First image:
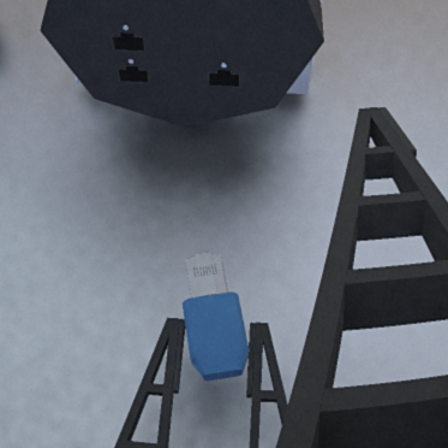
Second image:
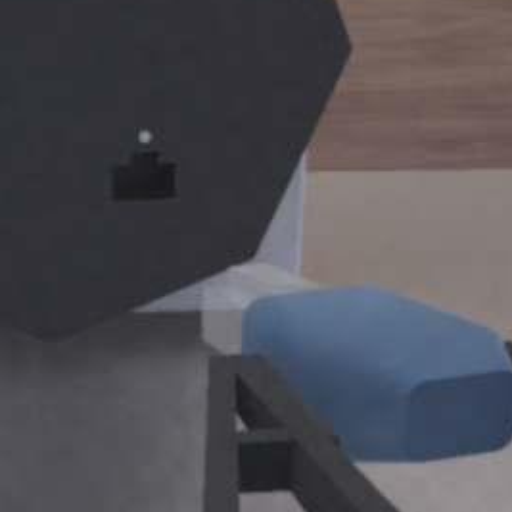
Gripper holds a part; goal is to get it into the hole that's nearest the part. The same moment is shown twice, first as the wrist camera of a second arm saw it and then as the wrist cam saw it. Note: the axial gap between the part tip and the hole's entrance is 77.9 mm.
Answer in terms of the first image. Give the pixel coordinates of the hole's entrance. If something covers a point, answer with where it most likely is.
(224, 79)

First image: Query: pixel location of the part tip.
(203, 260)

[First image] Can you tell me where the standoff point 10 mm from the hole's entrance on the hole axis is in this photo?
(222, 98)

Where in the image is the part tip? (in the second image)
(245, 308)

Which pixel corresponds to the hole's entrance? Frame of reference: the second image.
(143, 181)

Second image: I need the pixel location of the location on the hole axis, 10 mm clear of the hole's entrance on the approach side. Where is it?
(153, 190)

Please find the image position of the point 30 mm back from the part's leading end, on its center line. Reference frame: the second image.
(395, 383)

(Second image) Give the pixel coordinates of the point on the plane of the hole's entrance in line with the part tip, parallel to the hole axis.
(134, 200)

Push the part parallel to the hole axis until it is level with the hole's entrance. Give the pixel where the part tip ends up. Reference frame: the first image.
(219, 85)

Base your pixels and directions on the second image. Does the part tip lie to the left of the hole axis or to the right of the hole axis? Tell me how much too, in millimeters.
left, 1.6 mm

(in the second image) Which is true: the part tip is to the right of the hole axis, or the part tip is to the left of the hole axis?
left

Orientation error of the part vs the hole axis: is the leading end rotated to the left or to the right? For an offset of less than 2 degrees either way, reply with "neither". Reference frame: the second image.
left

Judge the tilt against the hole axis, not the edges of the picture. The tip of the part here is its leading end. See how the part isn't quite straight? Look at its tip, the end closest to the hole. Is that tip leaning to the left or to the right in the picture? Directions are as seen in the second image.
Left

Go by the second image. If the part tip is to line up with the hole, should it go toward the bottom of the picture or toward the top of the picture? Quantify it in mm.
up, 3.5 mm

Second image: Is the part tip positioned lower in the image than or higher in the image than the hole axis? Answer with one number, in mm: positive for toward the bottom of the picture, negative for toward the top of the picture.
+3.5

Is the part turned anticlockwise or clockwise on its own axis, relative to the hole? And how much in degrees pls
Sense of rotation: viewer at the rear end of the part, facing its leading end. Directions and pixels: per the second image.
anticlockwise, 2 degrees

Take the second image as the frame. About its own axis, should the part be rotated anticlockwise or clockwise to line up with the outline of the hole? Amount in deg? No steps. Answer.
clockwise, 2 degrees

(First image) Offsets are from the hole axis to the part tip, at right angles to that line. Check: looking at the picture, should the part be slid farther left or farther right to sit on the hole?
Farther right

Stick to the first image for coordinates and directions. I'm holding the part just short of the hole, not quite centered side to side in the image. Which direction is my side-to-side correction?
Rightward.
